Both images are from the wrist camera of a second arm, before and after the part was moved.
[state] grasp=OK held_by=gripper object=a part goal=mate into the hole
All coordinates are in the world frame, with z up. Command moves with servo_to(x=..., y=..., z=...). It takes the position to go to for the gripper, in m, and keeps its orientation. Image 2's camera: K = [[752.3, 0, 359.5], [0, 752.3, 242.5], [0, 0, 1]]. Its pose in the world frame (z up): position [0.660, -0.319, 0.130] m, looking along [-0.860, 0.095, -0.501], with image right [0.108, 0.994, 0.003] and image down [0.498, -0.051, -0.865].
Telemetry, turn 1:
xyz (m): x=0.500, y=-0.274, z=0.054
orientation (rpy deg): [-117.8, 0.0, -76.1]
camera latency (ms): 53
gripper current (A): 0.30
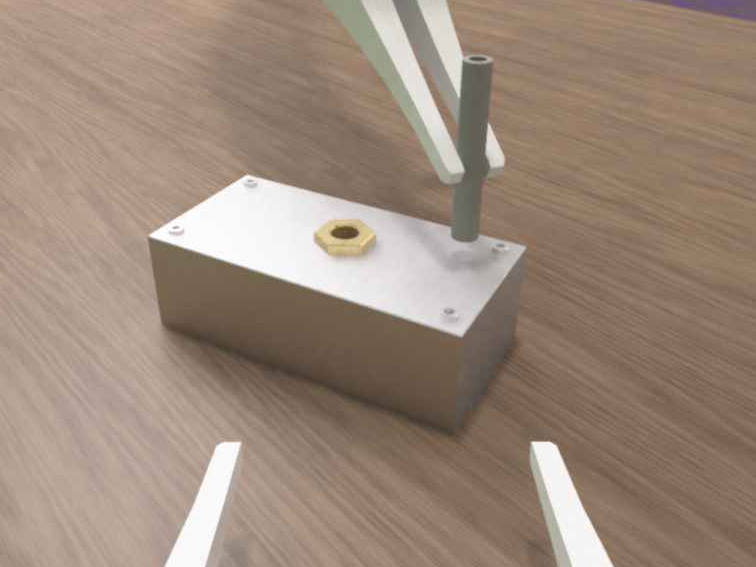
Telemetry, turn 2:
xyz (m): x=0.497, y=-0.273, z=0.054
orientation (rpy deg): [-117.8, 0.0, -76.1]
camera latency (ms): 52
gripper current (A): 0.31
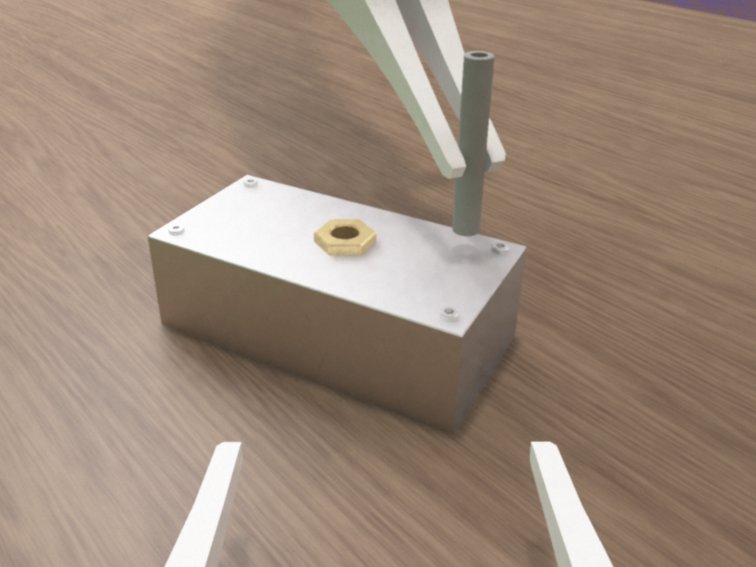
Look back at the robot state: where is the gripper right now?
x=0.497, y=-0.273, z=0.054
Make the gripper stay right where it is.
servo_to(x=0.497, y=-0.273, z=0.054)
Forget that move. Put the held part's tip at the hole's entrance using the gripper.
servo_to(x=0.489, y=-0.304, z=0.051)
